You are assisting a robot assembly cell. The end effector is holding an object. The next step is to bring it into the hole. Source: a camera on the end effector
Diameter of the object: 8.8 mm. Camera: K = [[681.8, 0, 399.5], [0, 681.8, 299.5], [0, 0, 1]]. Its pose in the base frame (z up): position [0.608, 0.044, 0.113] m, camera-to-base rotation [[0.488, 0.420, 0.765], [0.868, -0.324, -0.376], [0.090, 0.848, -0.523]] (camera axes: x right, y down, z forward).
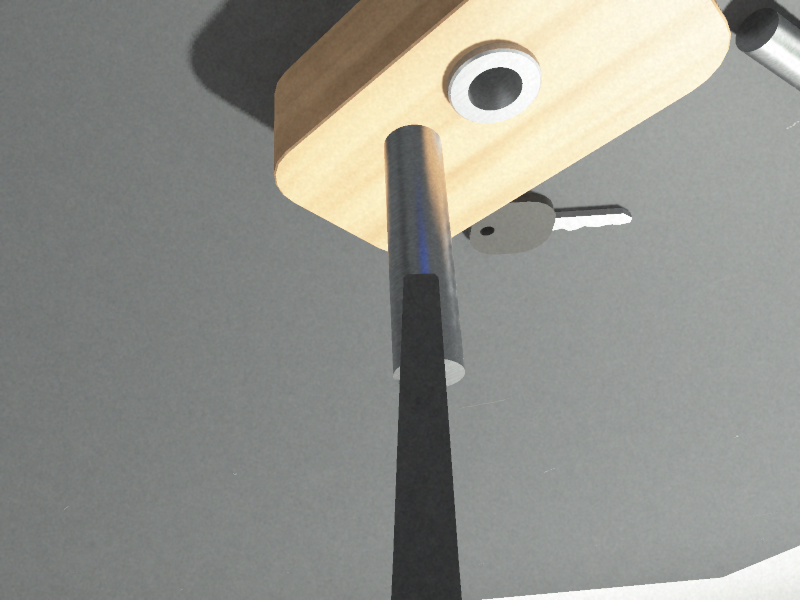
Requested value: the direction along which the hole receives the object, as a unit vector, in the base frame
[0.00, 0.00, -1.00]
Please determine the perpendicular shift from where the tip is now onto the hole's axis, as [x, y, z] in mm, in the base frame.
[11.0, 11.8, 0.0]
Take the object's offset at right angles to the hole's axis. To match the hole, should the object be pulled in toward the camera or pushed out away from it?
Pushed out
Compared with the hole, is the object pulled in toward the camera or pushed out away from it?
Pulled in
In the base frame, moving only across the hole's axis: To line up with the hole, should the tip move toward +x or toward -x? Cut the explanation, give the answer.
+x
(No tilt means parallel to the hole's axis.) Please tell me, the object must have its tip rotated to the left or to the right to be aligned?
To the left.
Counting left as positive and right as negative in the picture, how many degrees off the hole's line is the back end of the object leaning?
3°
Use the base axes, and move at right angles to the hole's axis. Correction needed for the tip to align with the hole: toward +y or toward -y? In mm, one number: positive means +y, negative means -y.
12
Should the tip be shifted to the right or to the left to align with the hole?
Right
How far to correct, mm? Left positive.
-15 mm
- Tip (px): (412, 146)
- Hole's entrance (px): (495, 89)
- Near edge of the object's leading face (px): (407, 125)
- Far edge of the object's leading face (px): (418, 165)
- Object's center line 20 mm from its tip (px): (420, 253)
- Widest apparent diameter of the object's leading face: 58 px
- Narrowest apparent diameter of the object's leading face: 41 px
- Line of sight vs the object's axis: 46°
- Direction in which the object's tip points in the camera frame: [-0.04, -0.85, 0.52]
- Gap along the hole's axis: 15 mm
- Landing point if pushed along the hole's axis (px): (403, 76)
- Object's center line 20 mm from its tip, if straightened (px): (427, 253)
